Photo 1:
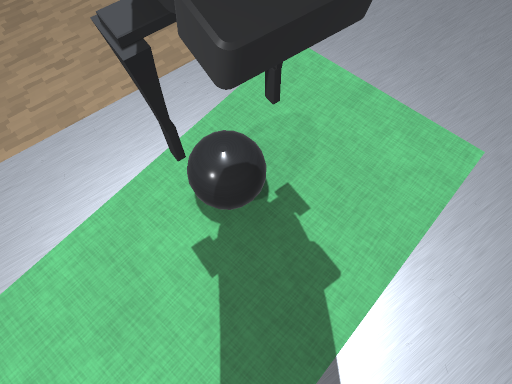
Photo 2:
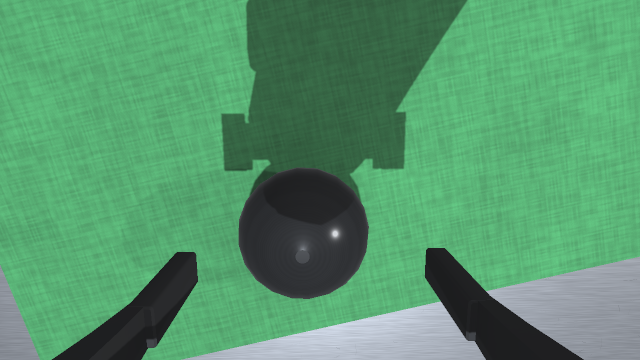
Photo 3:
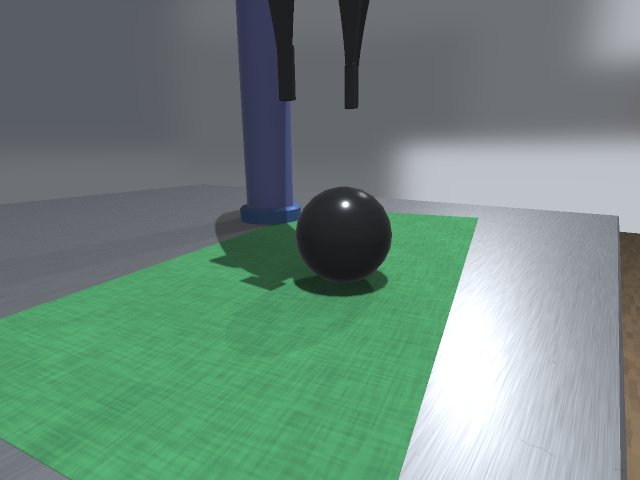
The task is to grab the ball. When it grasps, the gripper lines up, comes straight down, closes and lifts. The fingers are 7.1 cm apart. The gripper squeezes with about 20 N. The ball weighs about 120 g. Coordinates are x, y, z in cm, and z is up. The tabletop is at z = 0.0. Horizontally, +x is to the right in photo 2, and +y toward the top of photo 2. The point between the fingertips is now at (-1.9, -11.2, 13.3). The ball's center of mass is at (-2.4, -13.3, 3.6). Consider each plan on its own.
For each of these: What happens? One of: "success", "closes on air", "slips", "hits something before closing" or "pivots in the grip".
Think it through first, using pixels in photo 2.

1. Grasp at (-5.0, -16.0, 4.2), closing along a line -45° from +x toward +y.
Open fingertips: (209, 239) and (302, 320)
Their height above the table: 4.2 cm
Way in: clear.
The fingers overlap it by 0.8 cm from their tips.
They meet a corner or a slope.
That's too steep for friction to hold.
Answer: slips

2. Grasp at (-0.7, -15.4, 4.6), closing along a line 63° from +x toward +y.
Open fingertips: (305, 324) and (364, 217)
Their height above the table: 4.6 cm
Way in: a finger hits the ball at (358, 217).
Answer: hits something before closing
